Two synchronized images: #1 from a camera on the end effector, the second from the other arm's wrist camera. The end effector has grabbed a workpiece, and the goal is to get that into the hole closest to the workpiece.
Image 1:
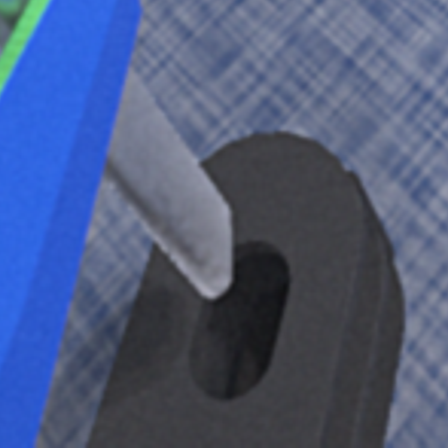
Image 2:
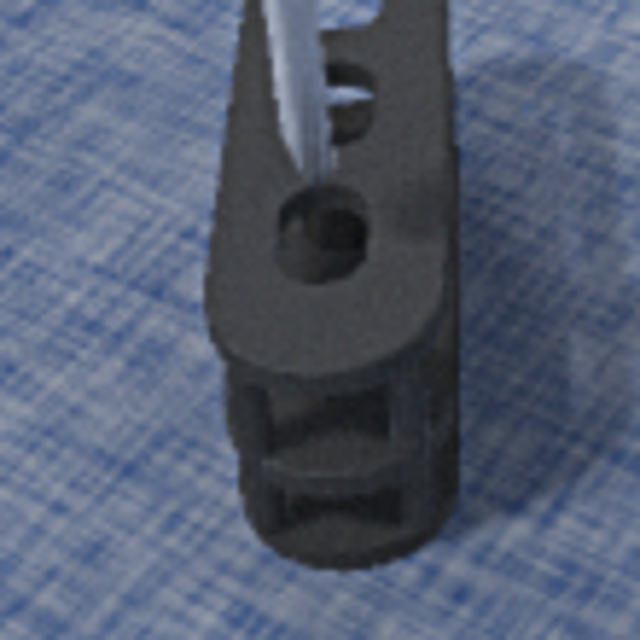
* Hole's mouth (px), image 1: (240,316)
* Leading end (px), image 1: (222,258)
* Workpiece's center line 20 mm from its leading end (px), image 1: (179,202)
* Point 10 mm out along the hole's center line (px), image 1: (221,293)
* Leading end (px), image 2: (311,170)
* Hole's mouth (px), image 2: (322,232)
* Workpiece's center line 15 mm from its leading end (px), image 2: (299,75)
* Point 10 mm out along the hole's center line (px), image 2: (314,174)
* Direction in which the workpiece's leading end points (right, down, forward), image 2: [0.05, 0.71, 0.70]
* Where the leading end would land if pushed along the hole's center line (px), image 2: (321,249)
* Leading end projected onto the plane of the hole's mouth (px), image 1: (247,290)
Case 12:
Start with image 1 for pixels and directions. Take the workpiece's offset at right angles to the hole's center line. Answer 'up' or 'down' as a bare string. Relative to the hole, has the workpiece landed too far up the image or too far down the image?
up
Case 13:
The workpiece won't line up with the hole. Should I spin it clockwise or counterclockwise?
Spin it 20° clockwise.
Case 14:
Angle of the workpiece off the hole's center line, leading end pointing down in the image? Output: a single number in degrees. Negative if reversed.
0
